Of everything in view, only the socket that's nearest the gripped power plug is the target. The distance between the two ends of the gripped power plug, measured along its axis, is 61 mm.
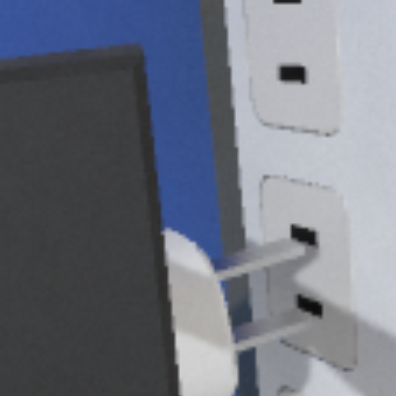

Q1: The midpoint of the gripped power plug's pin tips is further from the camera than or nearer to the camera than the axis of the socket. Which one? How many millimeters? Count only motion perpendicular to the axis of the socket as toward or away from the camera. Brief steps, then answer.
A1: Tip at (302, 280), socket at (306, 270)
Gap along the axis ≈ 3.7 mm
Pushed straight in, it lands at (320, 275)
Its miss has a component of 11.9 px nearer to the camera
Scale that way ≈ 3.32 px/mm
Offset = 11.9 / 3.32 = 3.6 mm
=> 3.6 mm nearer

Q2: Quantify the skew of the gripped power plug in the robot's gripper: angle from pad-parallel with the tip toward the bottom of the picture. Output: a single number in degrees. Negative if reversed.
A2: -6

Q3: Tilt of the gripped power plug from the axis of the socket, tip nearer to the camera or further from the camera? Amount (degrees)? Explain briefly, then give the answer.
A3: If it were straight, the gripped power plug would be seen about 57° from end-on
It's seen about 68° from end-on
Its tail end leans 68 - 57 = 11° further from the camera, so its tip points nearer to the camera
=> 11 degrees nearer

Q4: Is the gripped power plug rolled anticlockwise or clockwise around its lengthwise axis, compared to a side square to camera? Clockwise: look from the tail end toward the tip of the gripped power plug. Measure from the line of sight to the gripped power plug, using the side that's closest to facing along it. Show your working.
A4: Across its tip, its midline runs from (295, 241) to (309, 319)
Square to the camera, that would run from (289, 240) to (316, 321)
So it's rolled about 22° clockwise
=> clockwise
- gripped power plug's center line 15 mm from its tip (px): (220, 307)
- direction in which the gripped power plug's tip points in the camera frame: [0.93, -0.28, 0.24]
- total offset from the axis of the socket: 3.9 mm
